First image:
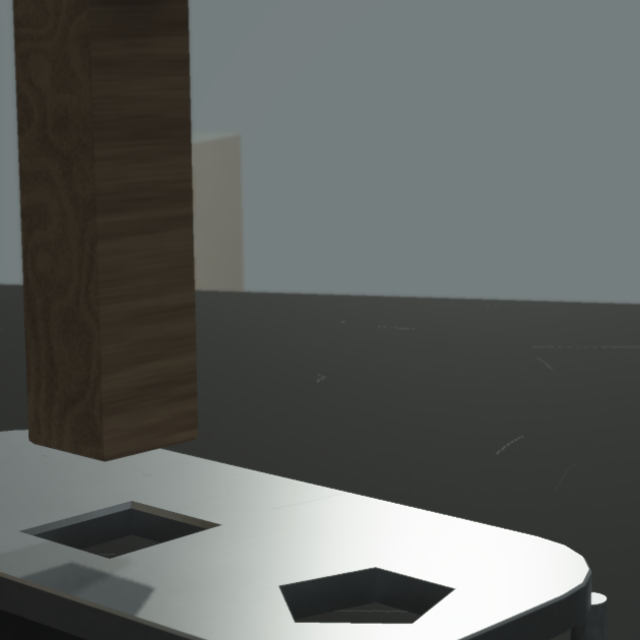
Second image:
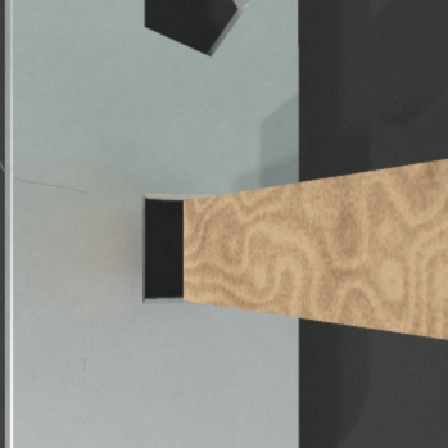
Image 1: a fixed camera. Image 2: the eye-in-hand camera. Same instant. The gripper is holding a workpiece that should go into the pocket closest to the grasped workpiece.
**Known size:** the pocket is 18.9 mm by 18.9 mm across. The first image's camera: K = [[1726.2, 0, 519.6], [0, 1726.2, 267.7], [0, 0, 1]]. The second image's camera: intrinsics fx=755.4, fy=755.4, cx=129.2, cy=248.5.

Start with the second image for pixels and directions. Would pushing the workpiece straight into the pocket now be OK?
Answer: Yes. It's lined up and straight, so slide it straight in.
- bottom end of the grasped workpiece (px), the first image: (114, 442)
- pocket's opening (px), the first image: (121, 528)
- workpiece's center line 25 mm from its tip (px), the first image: (109, 271)
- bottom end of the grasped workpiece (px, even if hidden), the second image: (226, 250)
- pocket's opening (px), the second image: (193, 248)
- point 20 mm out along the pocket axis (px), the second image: (243, 248)
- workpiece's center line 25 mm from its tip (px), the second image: (306, 250)
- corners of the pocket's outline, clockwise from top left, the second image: (146, 197), (237, 199), (237, 297), (146, 299)
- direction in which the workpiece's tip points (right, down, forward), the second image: [-0.34, 0.00, 0.94]
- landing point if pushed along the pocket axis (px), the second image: (195, 250)
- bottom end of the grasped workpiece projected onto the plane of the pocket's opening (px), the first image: (116, 528)
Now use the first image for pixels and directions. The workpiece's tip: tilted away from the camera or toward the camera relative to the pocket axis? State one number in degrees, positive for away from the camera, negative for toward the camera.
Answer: 0
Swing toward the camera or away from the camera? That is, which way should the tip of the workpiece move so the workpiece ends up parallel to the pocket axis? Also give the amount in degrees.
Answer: 0°
